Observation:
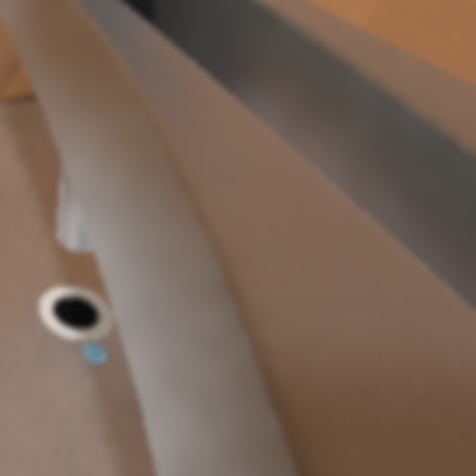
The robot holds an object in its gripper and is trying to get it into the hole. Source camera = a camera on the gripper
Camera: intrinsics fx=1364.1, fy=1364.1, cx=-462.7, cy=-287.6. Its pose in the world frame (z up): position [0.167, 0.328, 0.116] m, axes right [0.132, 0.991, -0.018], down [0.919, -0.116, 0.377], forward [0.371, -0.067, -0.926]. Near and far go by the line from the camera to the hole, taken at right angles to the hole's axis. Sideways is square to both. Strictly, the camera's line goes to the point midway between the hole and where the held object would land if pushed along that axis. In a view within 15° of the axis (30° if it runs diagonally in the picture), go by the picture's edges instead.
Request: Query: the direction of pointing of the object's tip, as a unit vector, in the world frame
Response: [0.98, -0.11, 0.16]
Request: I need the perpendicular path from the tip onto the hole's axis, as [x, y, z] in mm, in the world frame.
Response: [0.0, -1.7, 4.8]
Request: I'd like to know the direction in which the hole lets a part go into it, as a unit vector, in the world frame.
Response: [1.00, 0.00, 0.00]
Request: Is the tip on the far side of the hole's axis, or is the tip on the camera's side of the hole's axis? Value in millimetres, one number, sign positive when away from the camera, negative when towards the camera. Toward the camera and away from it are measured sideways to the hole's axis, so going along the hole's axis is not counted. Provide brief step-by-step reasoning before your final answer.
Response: Tip at (77, 244), hole at (75, 313)
Gap along the axis ≈ 4.1 mm
Pushed straight in, it lands at (76, 275)
Its miss has a component of 38.0 px away from the camera
Scale that way ≈ 7.4 px/mm
Offset = 38.0 / 7.4 = 5.1 mm
Answer: 5.1
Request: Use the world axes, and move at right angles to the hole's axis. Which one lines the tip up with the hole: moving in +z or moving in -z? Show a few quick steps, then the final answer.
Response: Move right ≈ 0.0 mm, along [0.00, 0.94, 0.34]
Move away from the camera ≈ -5.1 mm, along [0.00, 0.34, -0.94]
z: 0.0 × 0.34 + -5.1 × -0.94 = 4.8 mm
Answer: +z
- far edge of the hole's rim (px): (76, 295)
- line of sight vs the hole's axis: 45°
